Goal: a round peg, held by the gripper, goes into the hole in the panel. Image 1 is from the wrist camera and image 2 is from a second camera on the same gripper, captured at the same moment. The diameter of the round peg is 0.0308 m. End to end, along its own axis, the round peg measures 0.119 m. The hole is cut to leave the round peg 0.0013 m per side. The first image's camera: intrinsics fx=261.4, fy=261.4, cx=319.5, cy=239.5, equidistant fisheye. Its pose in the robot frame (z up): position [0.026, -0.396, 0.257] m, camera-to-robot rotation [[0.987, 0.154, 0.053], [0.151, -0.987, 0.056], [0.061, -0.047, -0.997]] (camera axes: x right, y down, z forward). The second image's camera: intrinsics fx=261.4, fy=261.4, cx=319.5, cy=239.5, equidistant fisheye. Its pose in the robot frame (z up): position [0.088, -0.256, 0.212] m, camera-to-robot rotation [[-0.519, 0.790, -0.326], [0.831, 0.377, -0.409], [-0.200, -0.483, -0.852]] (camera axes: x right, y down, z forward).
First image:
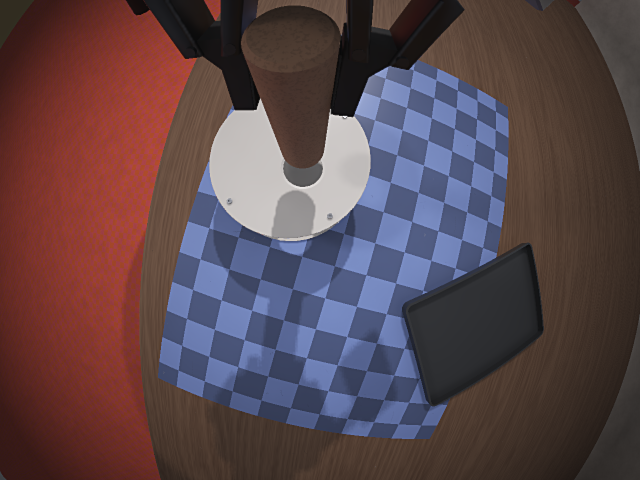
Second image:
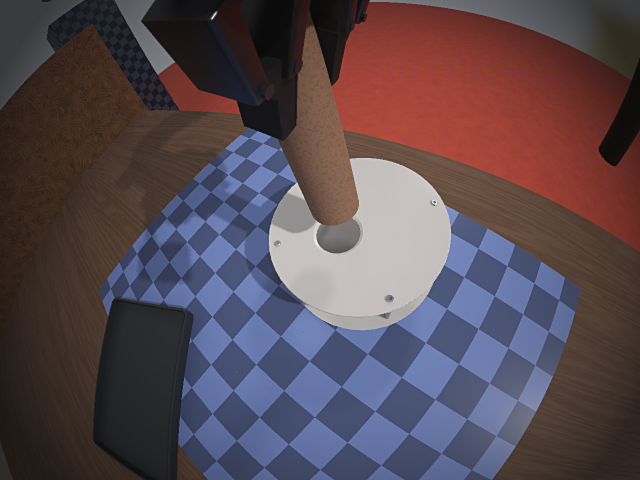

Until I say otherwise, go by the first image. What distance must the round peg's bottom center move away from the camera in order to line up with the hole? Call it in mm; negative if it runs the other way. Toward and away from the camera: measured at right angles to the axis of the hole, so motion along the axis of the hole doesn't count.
-3.4

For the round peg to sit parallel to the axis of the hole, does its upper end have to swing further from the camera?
Yes

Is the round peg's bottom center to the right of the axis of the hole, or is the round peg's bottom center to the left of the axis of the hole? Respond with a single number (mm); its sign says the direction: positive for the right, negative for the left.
0.0

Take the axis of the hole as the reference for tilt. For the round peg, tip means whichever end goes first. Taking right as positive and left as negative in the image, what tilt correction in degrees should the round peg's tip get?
-2°
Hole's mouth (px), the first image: [303, 167]
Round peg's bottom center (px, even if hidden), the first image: [302, 148]
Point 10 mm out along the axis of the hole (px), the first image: [302, 163]
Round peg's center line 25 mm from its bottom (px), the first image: [301, 136]
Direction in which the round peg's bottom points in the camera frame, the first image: [-0.03, -0.02, 1.00]
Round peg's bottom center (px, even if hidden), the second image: [335, 207]
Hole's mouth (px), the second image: [337, 232]
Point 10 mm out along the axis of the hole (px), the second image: [335, 225]
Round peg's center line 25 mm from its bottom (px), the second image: [326, 179]
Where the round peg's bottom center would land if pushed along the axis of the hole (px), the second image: [342, 233]
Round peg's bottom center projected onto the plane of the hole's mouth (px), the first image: [302, 163]

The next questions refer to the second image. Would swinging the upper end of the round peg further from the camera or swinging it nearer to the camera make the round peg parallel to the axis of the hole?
Nearer

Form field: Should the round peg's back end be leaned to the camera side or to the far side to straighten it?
The back end should be leaned 4° to the camera side.
